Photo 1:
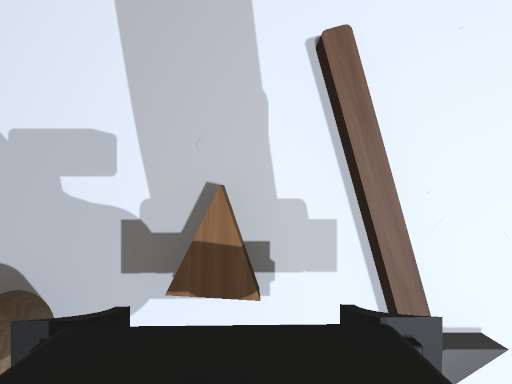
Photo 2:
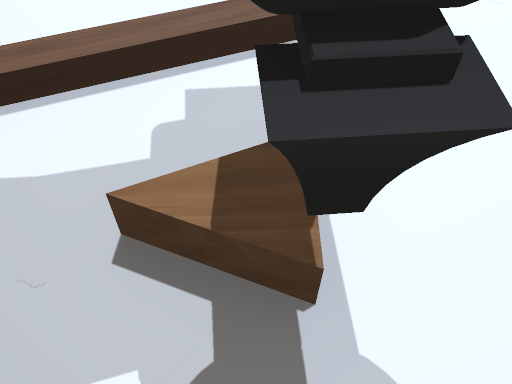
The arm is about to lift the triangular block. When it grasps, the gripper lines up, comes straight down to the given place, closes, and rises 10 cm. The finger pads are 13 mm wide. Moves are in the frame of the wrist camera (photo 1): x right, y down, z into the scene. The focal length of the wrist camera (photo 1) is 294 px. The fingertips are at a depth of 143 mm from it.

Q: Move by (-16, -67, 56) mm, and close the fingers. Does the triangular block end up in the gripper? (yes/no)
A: yes

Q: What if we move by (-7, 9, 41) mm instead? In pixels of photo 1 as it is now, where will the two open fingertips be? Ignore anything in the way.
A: (146, 304) and (309, 303)

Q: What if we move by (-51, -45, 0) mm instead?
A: (24, 225) and (235, 224)
